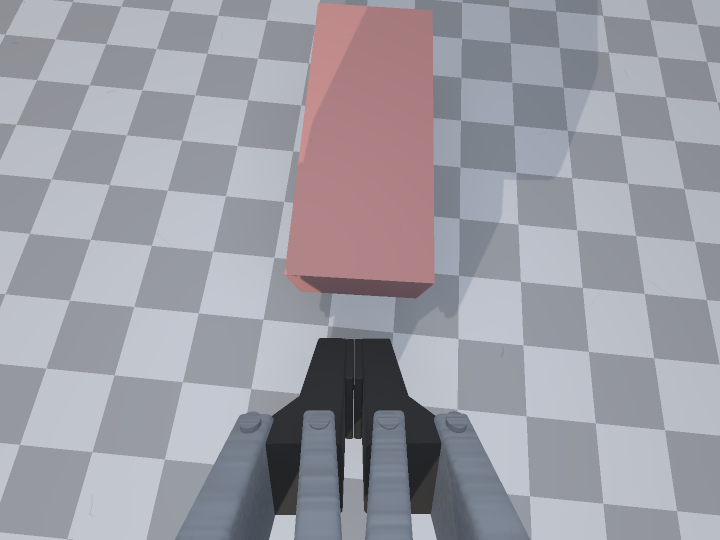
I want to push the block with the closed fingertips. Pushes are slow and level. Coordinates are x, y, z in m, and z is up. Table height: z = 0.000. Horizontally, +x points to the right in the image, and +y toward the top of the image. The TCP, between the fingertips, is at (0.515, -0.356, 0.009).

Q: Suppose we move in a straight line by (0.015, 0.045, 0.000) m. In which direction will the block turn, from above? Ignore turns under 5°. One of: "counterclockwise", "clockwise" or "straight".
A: counterclockwise
